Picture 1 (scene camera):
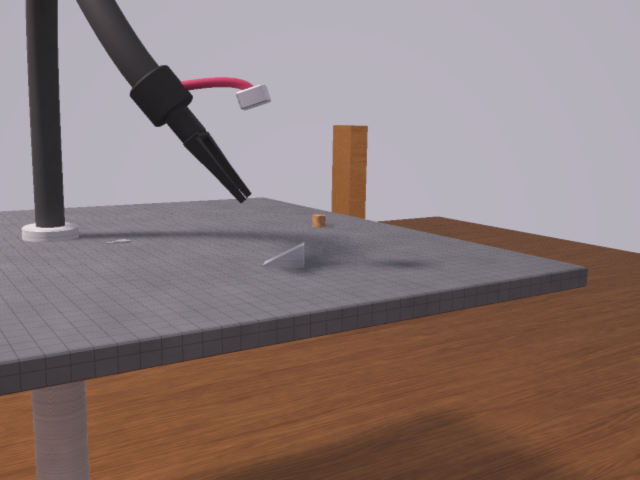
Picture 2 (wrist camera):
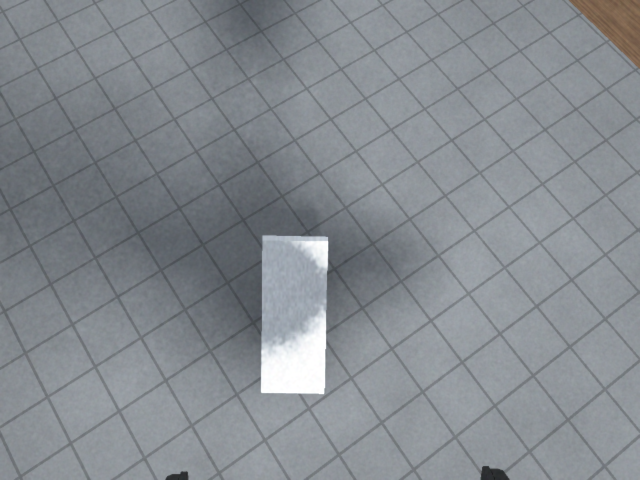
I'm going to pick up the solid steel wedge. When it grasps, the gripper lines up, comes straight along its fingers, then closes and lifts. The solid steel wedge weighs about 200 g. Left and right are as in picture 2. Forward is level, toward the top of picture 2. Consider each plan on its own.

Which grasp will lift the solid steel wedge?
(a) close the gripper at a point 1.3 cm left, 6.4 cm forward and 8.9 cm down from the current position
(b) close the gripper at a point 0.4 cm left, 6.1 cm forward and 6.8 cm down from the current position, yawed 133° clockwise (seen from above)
(a)
